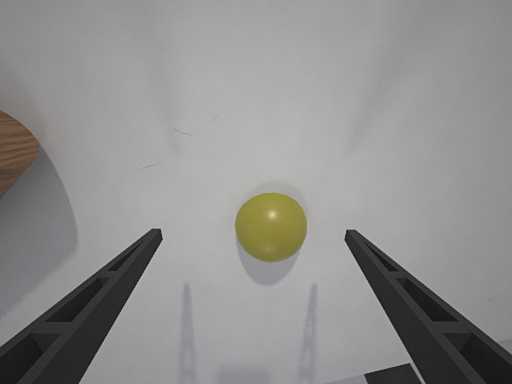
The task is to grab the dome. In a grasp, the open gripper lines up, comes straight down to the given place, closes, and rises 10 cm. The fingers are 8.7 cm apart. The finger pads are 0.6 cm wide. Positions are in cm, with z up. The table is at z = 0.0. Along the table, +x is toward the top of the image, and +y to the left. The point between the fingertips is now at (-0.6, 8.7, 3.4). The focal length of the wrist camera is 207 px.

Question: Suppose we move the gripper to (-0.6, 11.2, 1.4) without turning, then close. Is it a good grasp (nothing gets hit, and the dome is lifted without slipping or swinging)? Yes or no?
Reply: No

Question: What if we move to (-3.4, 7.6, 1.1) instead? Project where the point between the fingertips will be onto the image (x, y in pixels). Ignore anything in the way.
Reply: (271, 249)

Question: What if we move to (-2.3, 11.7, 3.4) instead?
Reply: (195, 262)

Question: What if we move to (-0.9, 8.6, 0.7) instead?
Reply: (256, 210)
